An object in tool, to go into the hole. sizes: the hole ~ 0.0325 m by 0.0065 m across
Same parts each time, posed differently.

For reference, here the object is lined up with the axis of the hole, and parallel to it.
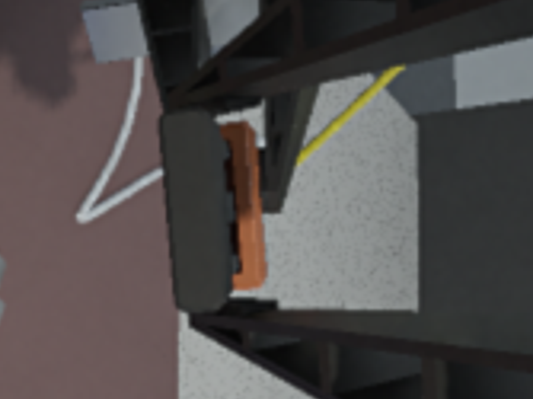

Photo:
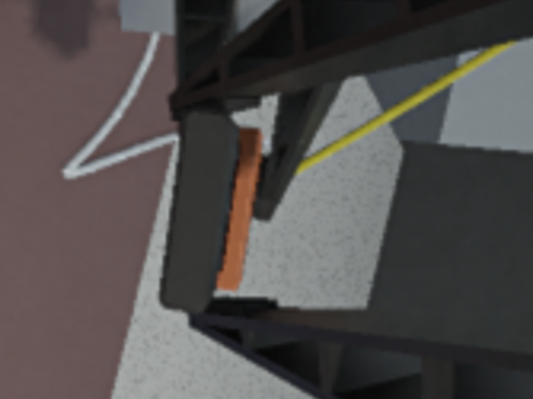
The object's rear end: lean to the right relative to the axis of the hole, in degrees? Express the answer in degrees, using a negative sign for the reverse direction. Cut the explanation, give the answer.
0
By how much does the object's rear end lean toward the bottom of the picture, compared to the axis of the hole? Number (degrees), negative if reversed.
0
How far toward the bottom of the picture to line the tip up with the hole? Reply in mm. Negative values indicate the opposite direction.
0.0
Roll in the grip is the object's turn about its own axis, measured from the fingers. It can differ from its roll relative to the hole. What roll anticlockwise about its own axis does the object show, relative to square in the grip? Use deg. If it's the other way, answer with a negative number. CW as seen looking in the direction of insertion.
-13
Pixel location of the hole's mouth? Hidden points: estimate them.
(219, 206)
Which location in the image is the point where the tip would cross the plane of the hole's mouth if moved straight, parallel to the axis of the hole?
(220, 206)

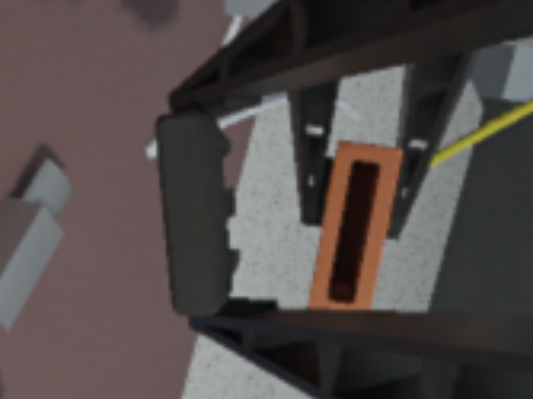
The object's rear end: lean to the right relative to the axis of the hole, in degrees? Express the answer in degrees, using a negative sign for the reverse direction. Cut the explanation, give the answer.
0
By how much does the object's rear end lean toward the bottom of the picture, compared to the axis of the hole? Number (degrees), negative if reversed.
-2
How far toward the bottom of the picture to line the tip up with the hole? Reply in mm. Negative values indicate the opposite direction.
+6.5
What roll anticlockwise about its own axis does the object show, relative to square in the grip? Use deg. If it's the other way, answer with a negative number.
0
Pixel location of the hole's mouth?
(353, 233)
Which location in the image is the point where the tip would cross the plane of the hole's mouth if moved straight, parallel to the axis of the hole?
(223, 201)

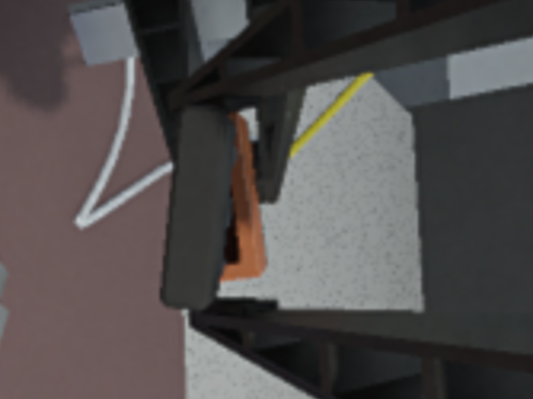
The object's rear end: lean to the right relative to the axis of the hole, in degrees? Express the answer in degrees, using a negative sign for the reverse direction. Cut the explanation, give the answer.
+1
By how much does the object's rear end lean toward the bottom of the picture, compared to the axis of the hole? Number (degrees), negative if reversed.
-1
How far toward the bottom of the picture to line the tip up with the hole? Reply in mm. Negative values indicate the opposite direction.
-3.1
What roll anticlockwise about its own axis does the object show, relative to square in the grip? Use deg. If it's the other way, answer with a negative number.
-11
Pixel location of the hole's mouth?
(219, 198)
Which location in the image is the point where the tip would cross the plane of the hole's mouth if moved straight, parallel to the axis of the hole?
(221, 211)

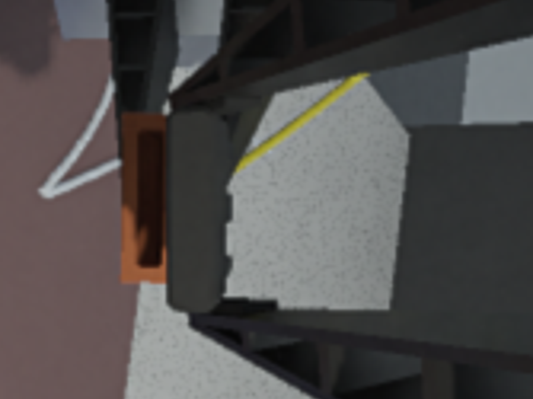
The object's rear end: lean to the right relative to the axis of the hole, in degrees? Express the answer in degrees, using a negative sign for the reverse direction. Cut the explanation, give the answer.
0
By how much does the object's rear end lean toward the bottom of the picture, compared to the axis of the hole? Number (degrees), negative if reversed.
0
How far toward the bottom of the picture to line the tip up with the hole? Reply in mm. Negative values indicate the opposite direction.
-2.0
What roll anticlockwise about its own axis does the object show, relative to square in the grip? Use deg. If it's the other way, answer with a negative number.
-5
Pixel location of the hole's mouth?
(150, 199)
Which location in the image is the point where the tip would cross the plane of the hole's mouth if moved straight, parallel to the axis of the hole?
(221, 207)

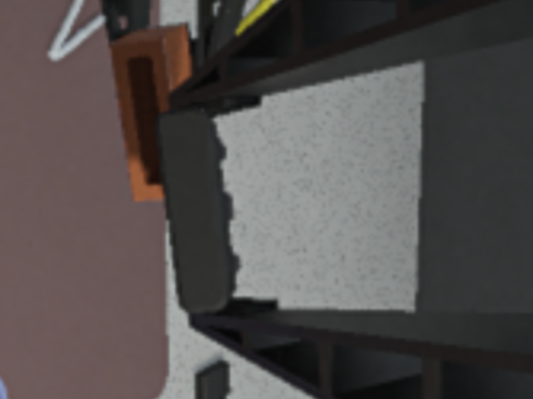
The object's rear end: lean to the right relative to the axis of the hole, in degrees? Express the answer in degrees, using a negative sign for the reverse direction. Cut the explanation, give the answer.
0
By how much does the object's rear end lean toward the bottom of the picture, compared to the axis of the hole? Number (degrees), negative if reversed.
-16
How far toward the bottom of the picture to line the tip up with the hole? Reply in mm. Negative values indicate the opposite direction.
-15.1
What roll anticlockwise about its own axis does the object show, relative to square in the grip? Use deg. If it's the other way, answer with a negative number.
+2
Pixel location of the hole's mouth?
(148, 122)
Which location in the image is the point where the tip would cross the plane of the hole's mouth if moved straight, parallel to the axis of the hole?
(230, 186)

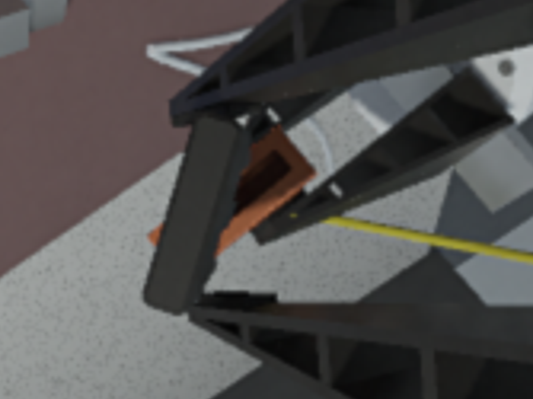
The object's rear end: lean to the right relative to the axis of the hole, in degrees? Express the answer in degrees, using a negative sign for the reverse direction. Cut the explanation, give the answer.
0
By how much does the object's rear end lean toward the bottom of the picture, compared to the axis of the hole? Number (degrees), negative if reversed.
0
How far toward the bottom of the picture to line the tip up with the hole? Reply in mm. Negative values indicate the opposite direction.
-1.5
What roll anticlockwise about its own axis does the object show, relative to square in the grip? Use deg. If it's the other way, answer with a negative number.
-22
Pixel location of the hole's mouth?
(229, 204)
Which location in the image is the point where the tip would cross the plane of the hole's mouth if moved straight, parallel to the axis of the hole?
(221, 211)

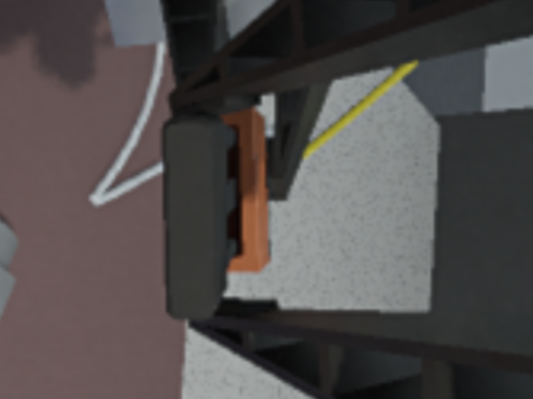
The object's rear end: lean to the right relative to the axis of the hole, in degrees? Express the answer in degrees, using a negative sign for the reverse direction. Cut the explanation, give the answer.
+1
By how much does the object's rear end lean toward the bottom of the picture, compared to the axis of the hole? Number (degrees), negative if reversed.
+6
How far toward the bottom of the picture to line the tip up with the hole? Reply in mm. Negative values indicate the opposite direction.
-0.3
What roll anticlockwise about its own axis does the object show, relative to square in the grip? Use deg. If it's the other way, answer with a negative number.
-5
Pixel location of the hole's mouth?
(228, 191)
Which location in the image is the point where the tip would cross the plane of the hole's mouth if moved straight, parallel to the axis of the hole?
(228, 192)
